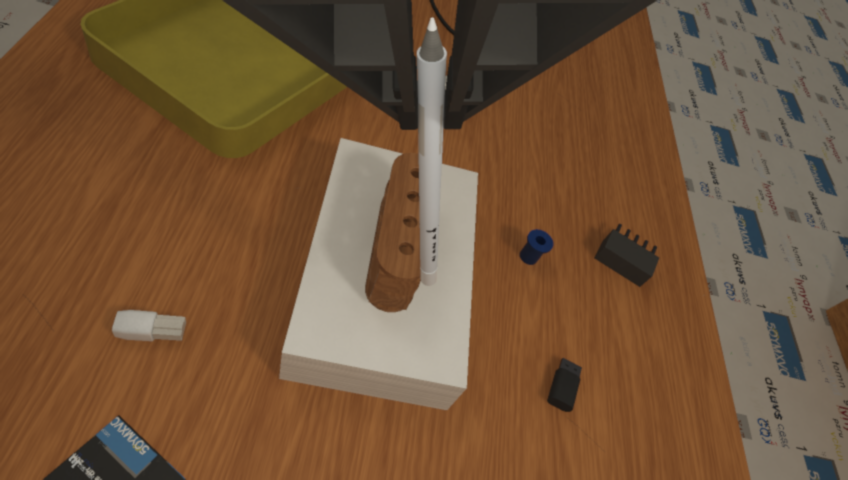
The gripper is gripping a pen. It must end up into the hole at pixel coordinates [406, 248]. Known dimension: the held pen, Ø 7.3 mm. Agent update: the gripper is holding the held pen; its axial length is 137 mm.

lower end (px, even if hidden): (428, 279)
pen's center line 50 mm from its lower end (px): (429, 219)
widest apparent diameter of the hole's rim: 15 px
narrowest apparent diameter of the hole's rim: 12 px
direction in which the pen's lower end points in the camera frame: [0.00, 0.50, 0.87]
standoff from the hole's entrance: 34 mm
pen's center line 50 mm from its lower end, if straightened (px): (462, 212)
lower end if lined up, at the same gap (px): (422, 209)
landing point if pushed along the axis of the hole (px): (411, 313)
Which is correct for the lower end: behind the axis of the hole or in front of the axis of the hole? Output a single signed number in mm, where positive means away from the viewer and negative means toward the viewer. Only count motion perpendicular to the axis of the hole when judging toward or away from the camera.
-36
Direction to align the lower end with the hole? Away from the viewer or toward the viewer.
away
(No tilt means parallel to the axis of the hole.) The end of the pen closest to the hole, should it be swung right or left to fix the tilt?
It should be swung left.
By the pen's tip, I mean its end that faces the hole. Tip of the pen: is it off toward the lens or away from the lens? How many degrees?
Away from the lens, 10°
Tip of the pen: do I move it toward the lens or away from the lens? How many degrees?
Toward the lens, 10°
